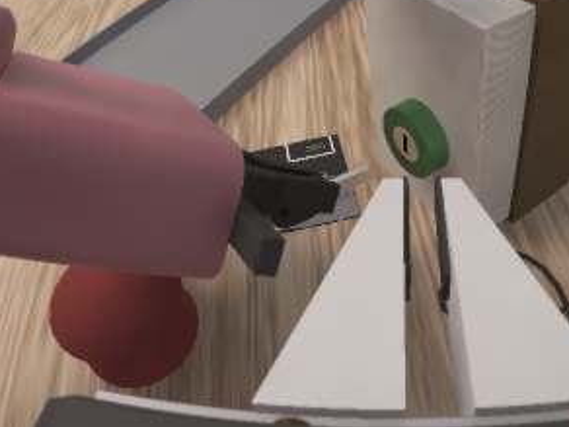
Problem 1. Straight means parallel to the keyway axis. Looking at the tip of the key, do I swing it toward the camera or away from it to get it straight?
Toward

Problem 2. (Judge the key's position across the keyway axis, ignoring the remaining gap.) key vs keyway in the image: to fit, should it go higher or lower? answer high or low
high

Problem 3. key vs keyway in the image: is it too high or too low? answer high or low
low

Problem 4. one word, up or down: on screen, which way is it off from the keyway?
down

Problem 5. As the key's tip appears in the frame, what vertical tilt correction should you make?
Tip tilted up
